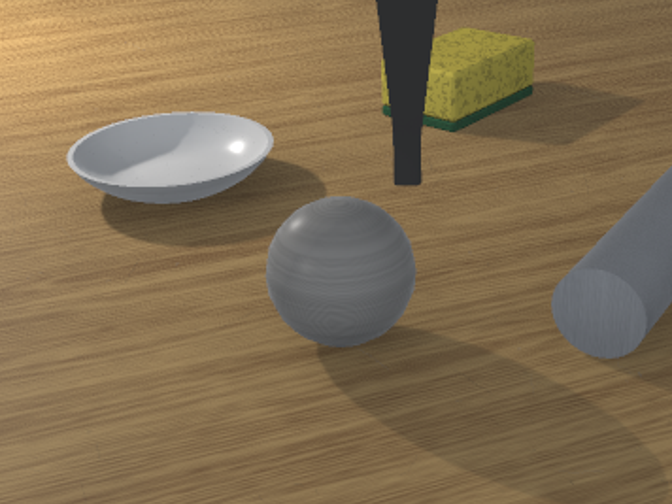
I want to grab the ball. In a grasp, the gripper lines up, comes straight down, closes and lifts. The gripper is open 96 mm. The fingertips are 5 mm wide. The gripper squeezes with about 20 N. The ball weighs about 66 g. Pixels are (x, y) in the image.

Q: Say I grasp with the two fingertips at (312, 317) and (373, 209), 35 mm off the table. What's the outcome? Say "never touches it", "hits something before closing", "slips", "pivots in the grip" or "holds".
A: holds
